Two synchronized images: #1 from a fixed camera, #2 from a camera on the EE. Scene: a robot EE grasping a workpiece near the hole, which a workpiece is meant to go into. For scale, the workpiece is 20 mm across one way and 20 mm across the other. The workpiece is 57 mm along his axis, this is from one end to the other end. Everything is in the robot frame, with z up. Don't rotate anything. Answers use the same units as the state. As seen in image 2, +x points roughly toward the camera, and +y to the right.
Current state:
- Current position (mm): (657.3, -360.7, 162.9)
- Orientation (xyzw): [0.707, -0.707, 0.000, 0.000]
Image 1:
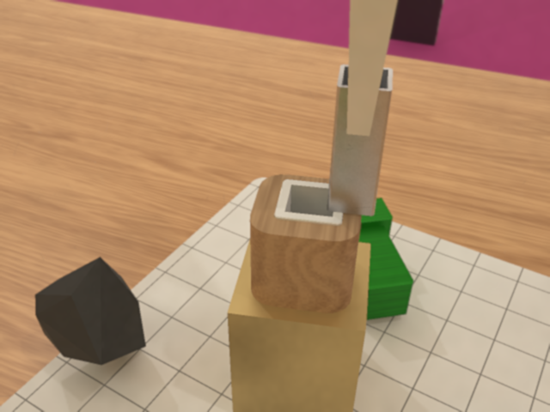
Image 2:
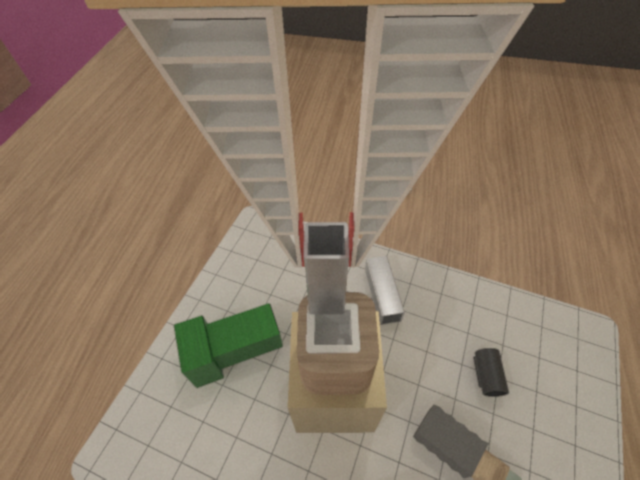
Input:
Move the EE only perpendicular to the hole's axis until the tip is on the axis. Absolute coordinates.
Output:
(674.5, -357.4, 162.9)
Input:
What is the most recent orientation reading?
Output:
[0.707, -0.707, 0.000, 0.000]
